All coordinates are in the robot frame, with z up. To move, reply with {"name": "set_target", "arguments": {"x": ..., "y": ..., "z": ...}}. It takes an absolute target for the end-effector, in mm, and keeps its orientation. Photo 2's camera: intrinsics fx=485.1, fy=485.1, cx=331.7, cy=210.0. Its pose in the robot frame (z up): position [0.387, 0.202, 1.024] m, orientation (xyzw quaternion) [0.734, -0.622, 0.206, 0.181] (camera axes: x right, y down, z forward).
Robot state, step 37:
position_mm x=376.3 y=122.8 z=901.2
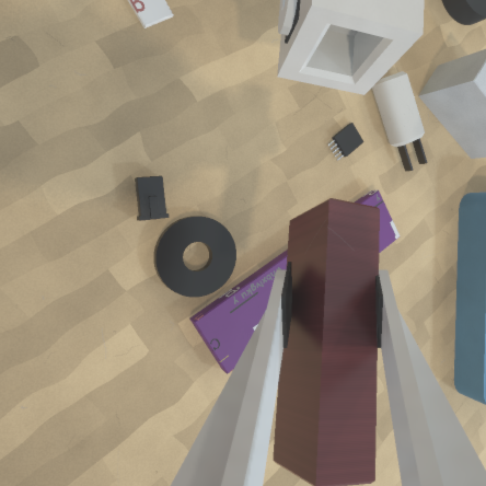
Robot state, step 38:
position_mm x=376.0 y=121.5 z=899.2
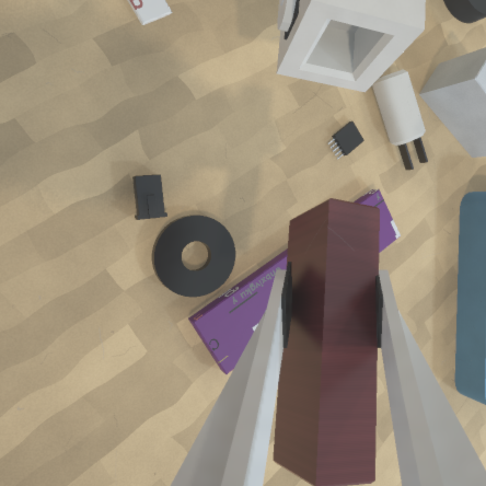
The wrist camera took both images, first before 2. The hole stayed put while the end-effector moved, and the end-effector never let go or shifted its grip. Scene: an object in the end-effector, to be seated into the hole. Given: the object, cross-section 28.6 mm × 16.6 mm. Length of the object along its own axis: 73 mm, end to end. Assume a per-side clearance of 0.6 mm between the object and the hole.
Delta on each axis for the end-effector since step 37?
x=-0.3 y=-1.3 z=-2.0
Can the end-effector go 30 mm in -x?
{"name": "set_target", "arguments": {"x": 346.0, "y": 121.5, "z": 899.2}}
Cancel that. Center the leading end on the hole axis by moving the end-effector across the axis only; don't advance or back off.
{"name": "set_target", "arguments": {"x": 376.0, "y": 121.5, "z": 899.2}}
